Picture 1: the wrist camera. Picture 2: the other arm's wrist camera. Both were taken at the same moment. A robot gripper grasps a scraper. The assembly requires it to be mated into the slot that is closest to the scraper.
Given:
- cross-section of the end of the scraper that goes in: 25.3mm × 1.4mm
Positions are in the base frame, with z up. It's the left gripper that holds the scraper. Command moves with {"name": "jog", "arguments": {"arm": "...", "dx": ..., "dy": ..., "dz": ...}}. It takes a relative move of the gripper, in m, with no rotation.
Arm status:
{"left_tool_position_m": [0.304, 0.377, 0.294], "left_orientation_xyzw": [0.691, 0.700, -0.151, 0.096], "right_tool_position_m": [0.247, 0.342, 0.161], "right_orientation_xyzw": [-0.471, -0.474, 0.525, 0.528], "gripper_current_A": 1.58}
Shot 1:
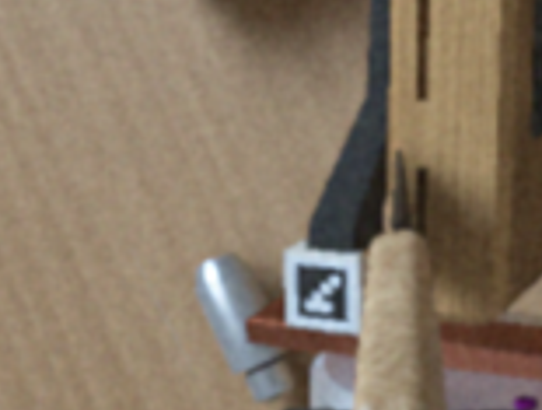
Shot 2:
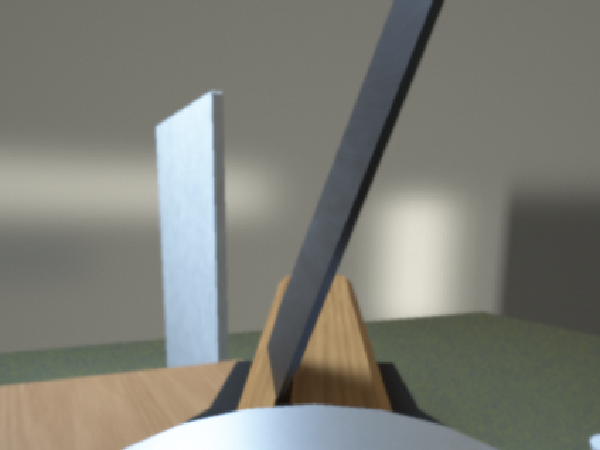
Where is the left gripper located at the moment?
[0.304, 0.377, 0.294]
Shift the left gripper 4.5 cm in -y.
{"name": "jog", "arguments": {"arm": "left", "dx": 0.000, "dy": -0.045, "dz": 0.000}}
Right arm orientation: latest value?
[-0.471, -0.474, 0.525, 0.528]
